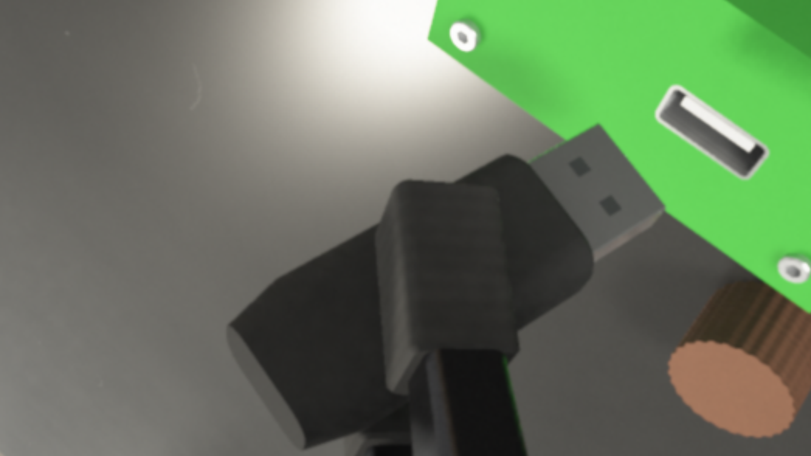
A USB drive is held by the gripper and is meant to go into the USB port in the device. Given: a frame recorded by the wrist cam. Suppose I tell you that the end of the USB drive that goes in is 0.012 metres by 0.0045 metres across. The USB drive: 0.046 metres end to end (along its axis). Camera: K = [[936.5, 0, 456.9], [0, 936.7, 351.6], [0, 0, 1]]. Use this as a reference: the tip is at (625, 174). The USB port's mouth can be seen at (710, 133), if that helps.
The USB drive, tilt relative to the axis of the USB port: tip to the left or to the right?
Right
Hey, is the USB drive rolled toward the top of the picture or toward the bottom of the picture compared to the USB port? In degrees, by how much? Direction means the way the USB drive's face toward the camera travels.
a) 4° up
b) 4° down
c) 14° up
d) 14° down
b
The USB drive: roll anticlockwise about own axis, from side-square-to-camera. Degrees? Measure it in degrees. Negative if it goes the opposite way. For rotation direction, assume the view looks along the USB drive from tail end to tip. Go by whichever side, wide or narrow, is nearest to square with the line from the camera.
14
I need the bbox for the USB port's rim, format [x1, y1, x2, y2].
[657, 86, 767, 178]
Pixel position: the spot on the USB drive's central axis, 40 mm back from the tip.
(317, 357)
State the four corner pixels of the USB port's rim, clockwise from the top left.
(675, 86), (767, 150), (745, 178), (657, 116)
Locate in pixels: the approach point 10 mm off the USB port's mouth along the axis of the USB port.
(671, 183)
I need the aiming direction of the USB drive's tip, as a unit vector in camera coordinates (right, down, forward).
[0.78, -0.50, 0.37]
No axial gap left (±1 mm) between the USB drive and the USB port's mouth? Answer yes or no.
No
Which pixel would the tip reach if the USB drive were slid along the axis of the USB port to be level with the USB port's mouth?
(682, 106)
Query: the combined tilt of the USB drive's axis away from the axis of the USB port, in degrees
17°
